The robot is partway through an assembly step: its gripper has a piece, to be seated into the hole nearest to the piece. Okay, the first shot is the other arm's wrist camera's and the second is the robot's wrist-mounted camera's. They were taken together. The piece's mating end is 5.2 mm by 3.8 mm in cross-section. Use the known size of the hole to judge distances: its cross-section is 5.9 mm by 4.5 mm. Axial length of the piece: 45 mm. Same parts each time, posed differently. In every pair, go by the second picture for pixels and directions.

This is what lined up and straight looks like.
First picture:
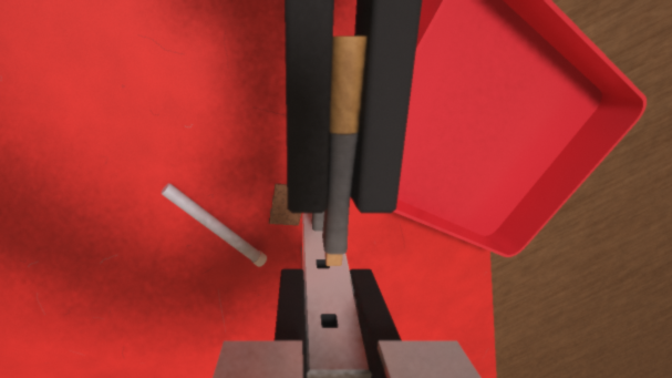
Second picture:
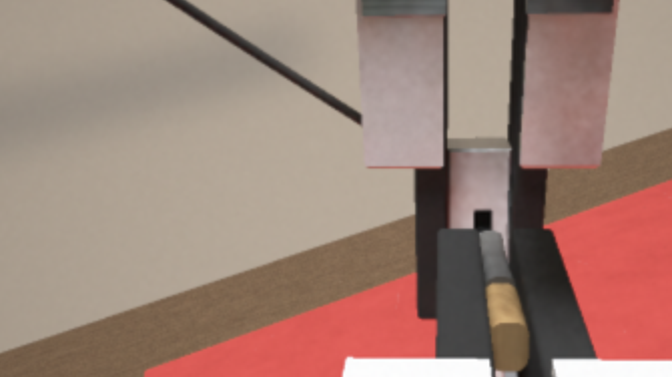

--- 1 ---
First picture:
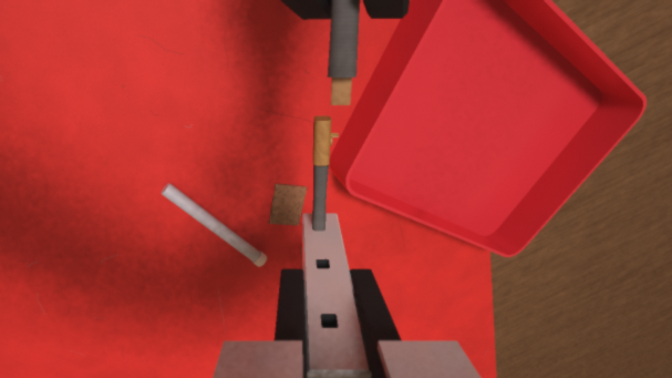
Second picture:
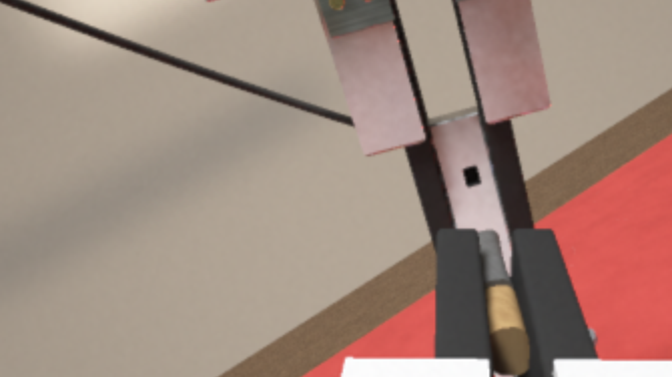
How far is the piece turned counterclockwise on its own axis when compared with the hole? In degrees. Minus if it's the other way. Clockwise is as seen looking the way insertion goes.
-6.5

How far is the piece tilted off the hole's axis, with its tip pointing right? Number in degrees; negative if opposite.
-0.9

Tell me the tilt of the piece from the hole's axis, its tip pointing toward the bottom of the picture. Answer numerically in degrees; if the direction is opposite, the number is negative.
-2.1

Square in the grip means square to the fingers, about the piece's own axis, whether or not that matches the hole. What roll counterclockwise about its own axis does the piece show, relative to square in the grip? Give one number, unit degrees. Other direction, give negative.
8.2

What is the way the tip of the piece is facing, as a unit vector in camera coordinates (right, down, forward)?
[0.03, -0.33, 0.94]

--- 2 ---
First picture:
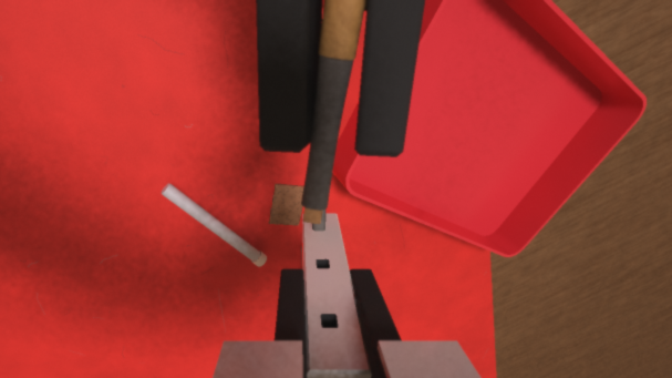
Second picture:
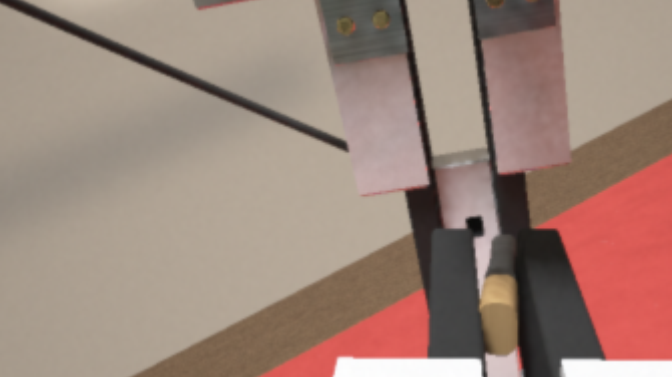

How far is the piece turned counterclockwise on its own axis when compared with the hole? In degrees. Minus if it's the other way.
-5.6

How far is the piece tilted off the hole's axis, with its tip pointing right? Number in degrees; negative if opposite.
5.5

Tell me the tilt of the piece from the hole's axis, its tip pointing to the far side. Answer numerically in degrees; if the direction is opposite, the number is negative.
6.6

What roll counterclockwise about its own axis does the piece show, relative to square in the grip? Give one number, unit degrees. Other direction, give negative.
3.2

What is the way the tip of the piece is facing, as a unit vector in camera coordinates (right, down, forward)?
[0.16, -0.21, 0.96]

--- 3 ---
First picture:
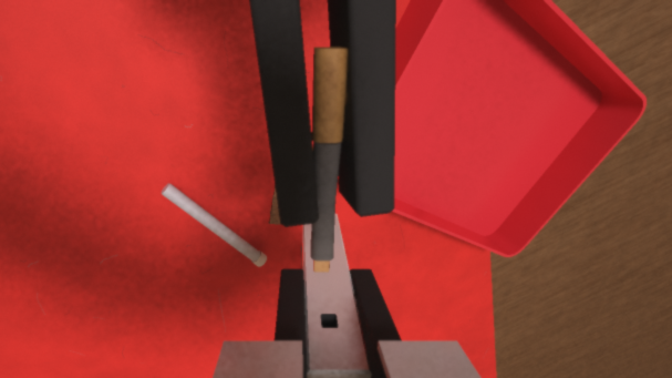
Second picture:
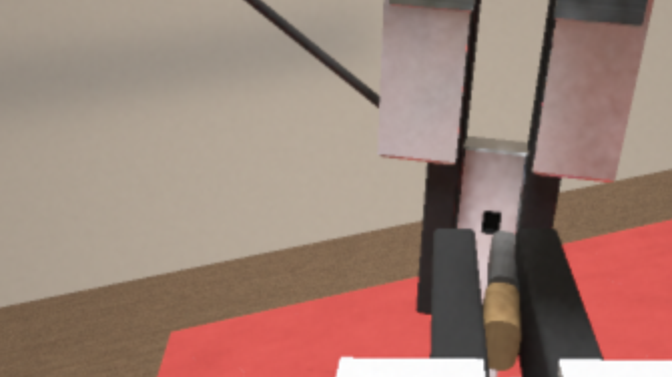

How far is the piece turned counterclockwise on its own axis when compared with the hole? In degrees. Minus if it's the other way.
-2.0

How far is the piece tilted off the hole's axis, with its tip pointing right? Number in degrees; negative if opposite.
0.0

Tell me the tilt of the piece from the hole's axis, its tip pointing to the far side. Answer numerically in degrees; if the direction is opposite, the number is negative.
0.0

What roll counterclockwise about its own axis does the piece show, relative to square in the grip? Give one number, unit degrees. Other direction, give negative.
-7.5

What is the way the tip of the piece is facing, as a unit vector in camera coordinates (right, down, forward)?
[0.14, -0.30, 0.94]
